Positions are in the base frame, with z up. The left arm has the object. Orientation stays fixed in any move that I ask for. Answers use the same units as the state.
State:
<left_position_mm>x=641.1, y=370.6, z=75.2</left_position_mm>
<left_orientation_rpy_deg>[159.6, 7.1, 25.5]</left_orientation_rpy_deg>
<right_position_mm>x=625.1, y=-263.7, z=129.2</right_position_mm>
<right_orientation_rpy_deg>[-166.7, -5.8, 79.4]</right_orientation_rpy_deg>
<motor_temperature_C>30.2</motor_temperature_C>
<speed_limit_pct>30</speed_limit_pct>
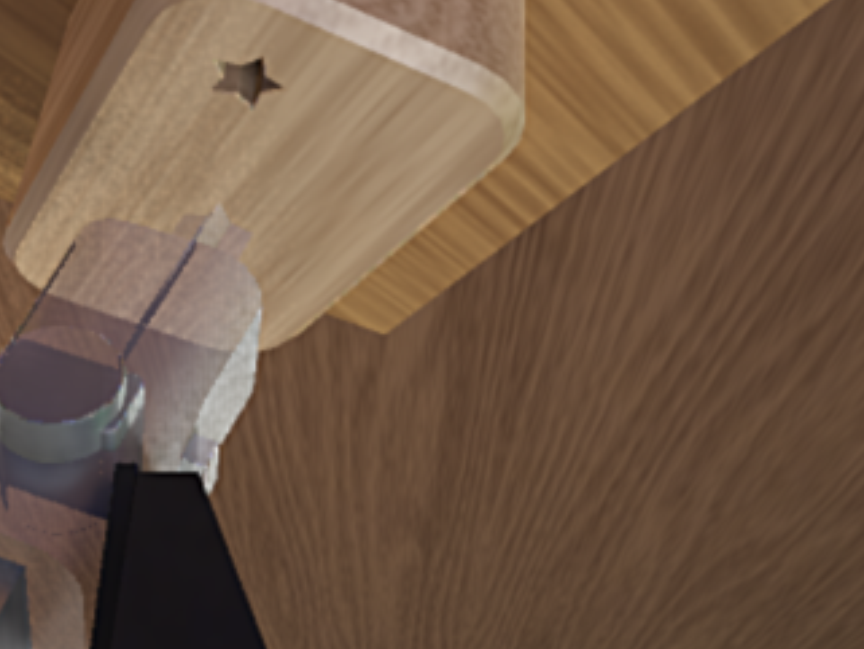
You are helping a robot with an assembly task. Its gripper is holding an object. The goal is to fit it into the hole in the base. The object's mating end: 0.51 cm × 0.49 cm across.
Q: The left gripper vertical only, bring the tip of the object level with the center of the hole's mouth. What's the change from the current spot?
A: x=0.0, y=0.0, z=-13.9
